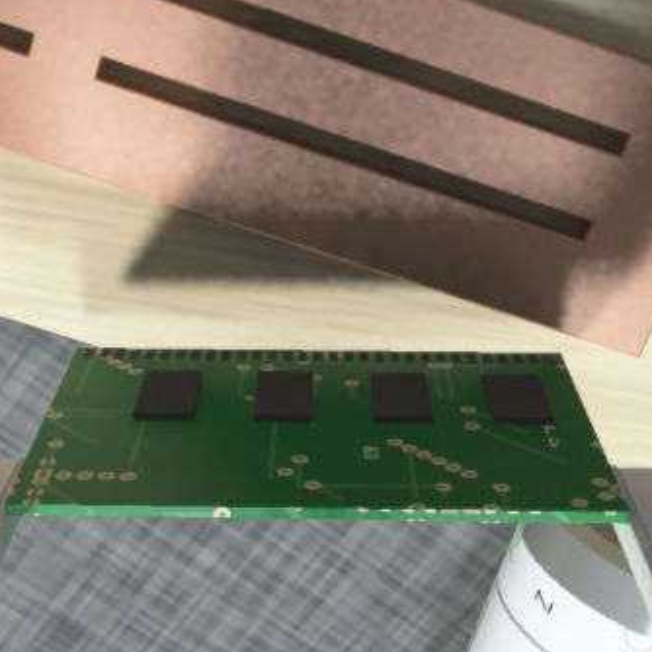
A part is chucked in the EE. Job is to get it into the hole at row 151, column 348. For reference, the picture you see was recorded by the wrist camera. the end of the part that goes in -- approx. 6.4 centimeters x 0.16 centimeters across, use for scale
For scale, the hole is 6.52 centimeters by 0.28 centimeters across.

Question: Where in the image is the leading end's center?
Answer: [318, 355]
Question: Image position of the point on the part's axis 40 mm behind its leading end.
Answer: [316, 498]
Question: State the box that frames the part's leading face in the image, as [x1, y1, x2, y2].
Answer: [86, 346, 552, 363]
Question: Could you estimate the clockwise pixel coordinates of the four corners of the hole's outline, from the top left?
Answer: [102, 56], [592, 222], [583, 242], [96, 78]
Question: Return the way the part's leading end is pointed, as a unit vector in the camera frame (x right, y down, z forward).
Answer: [0.02, -0.37, 0.93]
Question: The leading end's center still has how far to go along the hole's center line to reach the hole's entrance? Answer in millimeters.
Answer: Hard to tell from nearly end-on: probably 0 to 3 mm. A side view would settle it.
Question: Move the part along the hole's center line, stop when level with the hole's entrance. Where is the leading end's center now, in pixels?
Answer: [318, 351]
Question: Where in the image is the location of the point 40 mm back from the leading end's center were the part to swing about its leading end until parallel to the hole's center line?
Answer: [316, 498]
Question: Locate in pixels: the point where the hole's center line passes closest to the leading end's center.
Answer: [348, 153]
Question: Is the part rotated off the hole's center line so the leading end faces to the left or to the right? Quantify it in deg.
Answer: 0°
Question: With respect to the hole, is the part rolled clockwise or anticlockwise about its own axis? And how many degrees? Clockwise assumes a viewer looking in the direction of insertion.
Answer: anticlockwise, 18°
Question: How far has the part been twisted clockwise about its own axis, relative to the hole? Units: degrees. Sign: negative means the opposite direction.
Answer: -18
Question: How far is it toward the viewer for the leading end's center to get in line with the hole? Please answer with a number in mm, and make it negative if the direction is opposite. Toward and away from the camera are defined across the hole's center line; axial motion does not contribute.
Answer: +27.1
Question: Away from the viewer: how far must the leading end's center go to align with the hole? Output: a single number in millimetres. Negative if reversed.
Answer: -27.1
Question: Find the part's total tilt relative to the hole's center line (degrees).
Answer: 0°
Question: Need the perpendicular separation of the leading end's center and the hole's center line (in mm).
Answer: 27.5 mm
